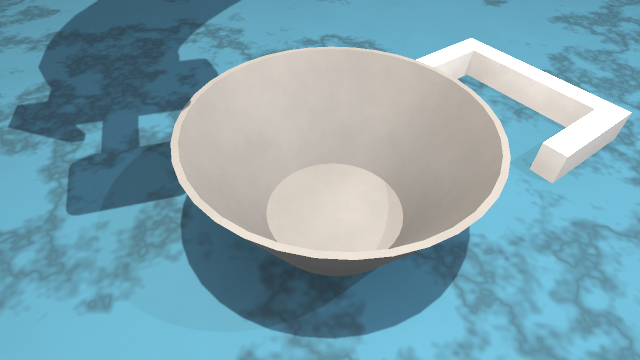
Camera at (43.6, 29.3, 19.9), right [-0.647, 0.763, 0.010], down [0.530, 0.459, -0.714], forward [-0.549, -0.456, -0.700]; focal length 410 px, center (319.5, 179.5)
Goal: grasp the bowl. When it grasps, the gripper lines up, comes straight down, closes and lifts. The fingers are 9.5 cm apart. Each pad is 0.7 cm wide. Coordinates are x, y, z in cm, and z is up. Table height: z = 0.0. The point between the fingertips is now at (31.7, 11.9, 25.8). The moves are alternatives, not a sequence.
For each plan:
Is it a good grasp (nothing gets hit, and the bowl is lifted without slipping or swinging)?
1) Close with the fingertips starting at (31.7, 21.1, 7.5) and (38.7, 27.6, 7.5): No.
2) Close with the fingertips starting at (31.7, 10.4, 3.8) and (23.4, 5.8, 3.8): No.
